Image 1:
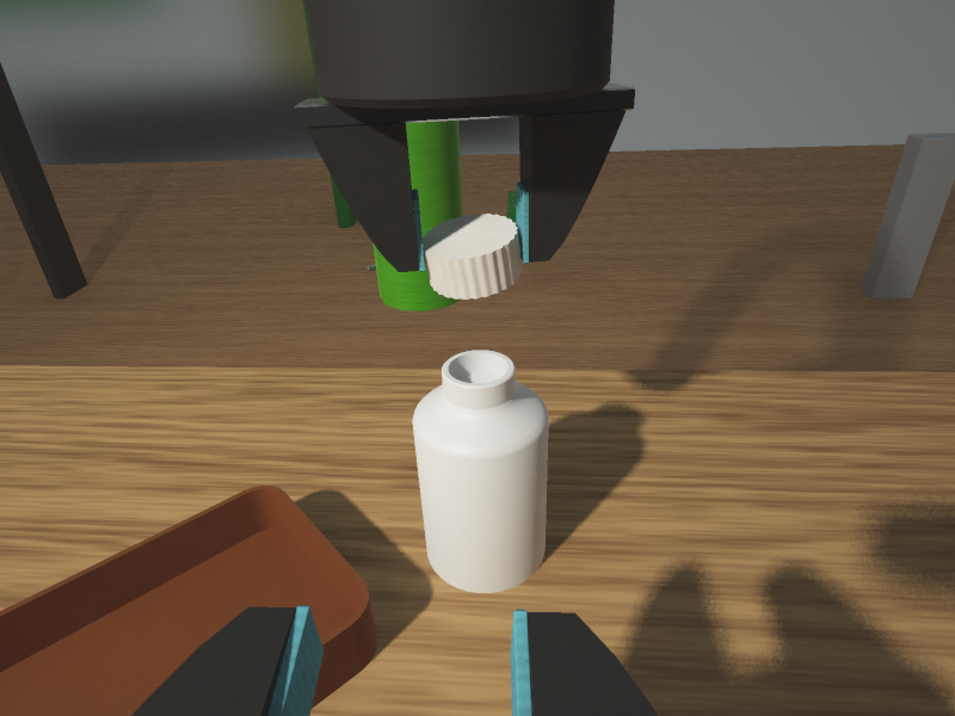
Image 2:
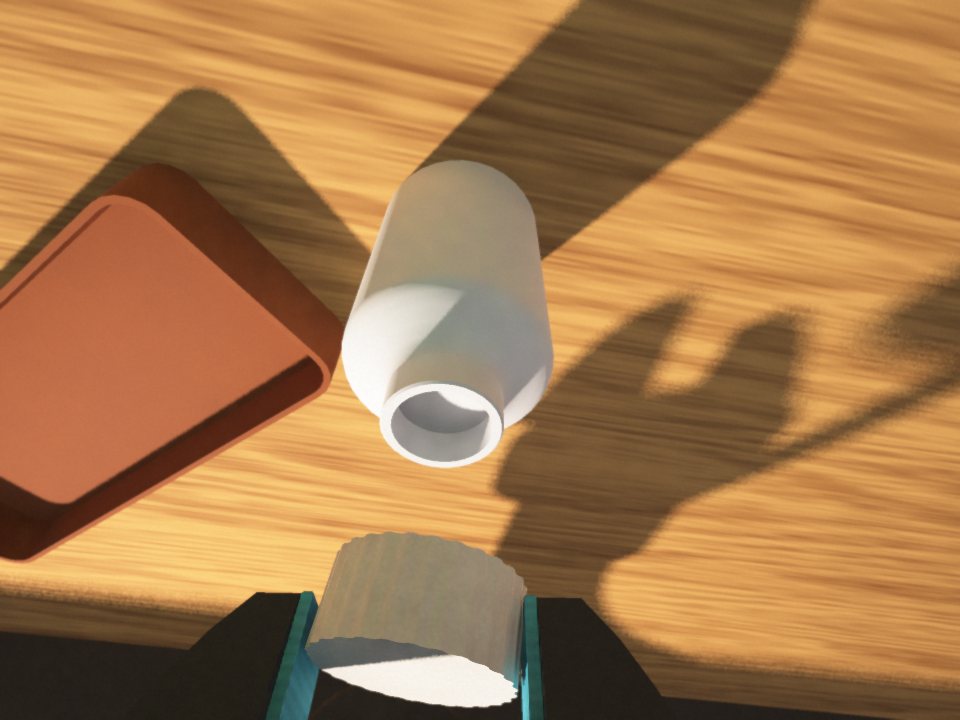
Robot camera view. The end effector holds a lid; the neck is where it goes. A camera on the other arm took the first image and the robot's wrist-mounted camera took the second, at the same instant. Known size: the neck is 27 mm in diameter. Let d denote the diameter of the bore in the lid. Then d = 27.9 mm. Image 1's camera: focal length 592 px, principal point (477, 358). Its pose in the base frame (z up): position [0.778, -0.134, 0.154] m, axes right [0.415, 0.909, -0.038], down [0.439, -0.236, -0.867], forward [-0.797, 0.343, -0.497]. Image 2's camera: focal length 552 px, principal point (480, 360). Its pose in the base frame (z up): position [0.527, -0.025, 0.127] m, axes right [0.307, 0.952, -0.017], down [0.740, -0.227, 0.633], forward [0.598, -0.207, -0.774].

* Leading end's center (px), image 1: (476, 273)
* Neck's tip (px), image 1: (478, 367)
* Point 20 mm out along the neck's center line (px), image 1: (476, 318)
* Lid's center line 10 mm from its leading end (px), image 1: (471, 247)
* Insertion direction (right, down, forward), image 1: [0.04, 0.87, 0.50]
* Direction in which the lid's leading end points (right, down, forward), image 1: [0.15, 0.78, 0.61]
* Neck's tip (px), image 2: (441, 428)
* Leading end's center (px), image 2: (430, 578)
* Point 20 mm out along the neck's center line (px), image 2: (434, 505)
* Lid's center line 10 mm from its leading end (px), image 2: (417, 642)
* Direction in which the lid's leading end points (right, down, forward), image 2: [0.15, -0.72, 0.68]
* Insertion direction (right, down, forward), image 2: [0.02, -0.63, 0.77]
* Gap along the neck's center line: 3.6 cm
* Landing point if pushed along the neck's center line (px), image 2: (445, 422)
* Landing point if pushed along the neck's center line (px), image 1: (479, 364)

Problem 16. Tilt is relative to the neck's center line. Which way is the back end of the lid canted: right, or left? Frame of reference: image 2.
It's canted left.

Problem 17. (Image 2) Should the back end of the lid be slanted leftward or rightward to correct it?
It should be slanted rightward.

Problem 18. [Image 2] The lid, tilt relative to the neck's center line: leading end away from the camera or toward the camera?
Toward

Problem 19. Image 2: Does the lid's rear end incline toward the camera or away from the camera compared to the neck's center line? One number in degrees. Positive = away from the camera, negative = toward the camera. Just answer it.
8

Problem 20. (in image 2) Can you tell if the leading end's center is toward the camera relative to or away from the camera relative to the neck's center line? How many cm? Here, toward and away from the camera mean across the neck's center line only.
0.2 cm toward

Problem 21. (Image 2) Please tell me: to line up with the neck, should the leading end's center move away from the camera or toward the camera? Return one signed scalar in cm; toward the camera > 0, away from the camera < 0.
-0.2

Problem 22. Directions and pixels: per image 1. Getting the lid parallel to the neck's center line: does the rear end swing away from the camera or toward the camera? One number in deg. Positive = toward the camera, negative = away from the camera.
-8
